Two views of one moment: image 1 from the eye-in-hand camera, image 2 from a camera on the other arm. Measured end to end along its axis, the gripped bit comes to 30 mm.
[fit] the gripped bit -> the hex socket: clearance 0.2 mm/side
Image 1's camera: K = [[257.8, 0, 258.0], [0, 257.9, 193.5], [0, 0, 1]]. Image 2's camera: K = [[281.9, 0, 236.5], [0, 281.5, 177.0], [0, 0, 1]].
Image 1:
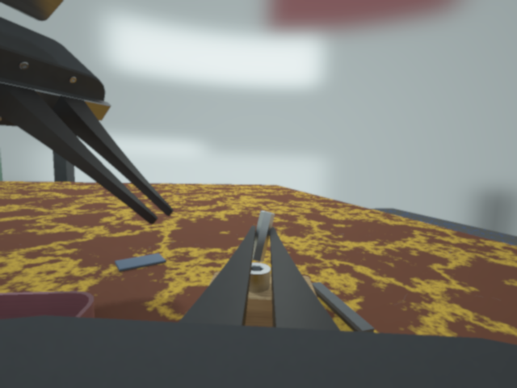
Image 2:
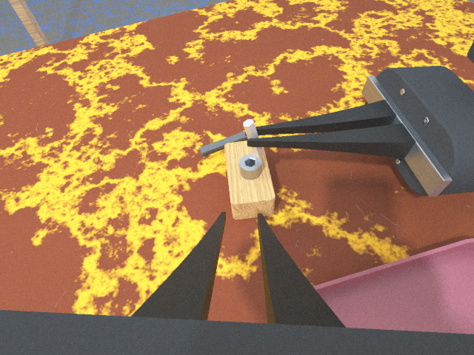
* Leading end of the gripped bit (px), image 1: [256, 260]
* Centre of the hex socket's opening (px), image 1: [256, 268]
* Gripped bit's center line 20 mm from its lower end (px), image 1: [263, 228]
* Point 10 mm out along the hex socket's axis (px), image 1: [257, 253]
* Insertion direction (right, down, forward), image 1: [-0.04, 0.99, 0.12]
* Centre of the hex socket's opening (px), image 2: [250, 162]
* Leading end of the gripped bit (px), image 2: [258, 154]
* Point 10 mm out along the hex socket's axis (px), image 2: [249, 153]
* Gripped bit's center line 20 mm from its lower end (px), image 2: [252, 133]
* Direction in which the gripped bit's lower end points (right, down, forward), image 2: [0.30, 0.71, 0.63]
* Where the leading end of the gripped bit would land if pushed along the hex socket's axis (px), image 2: [258, 161]
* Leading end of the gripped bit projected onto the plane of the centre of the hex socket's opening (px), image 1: [255, 272]
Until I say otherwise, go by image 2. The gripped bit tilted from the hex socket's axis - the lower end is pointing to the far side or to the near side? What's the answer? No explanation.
Near side
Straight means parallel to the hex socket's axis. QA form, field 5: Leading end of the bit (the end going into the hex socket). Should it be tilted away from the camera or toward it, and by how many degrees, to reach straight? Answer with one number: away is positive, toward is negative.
10°
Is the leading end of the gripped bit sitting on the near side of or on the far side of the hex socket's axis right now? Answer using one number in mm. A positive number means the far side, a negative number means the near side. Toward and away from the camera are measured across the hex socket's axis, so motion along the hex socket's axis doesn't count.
1
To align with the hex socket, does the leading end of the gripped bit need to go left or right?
Left
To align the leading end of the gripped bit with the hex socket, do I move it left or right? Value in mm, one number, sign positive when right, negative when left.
-7
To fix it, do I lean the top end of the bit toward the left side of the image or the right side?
Right side
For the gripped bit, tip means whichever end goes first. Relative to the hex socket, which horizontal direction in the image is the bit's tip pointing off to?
Right
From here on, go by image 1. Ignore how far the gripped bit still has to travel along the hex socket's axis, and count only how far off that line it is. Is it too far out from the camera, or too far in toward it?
Too far in toward the camera, 7 mm.
